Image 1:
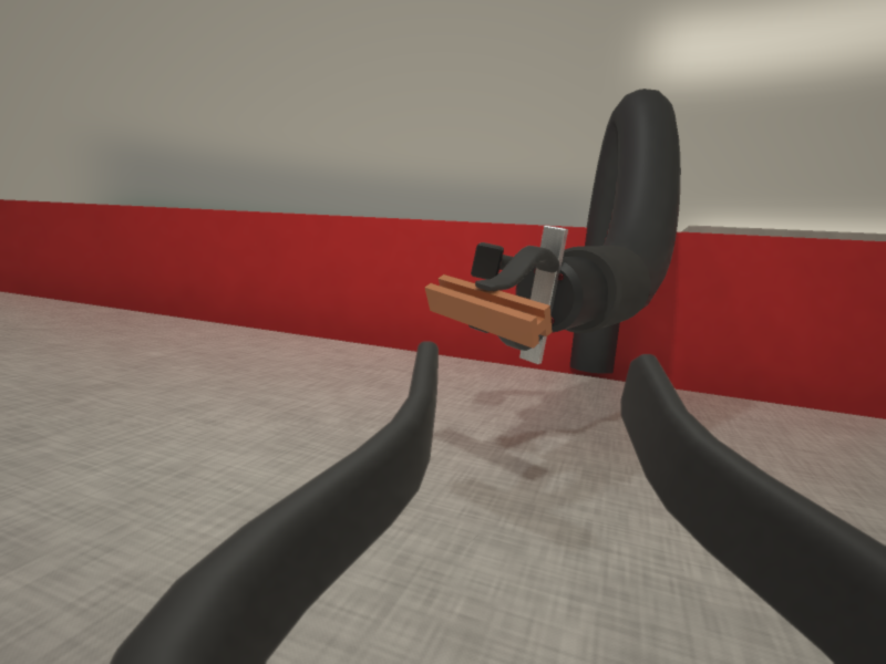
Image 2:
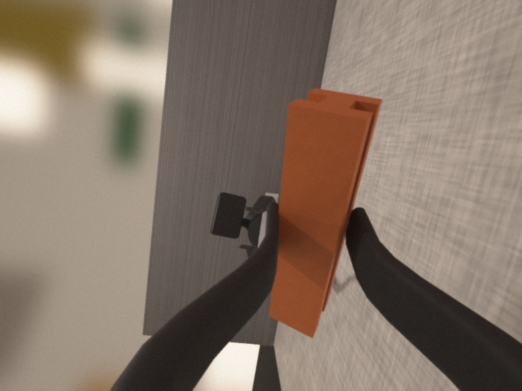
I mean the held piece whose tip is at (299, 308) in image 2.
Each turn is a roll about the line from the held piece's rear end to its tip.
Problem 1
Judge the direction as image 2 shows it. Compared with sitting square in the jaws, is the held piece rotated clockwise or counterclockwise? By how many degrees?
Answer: Clockwise, 25 deg

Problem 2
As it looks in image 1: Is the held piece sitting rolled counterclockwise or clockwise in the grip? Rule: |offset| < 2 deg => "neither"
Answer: Counterclockwise

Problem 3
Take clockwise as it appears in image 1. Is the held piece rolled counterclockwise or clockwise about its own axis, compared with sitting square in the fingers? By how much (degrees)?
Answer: Counterclockwise, 25 deg

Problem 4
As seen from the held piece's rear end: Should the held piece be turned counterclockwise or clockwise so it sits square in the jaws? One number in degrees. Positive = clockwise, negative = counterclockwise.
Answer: -25

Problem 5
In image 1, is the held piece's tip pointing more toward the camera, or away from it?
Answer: Toward
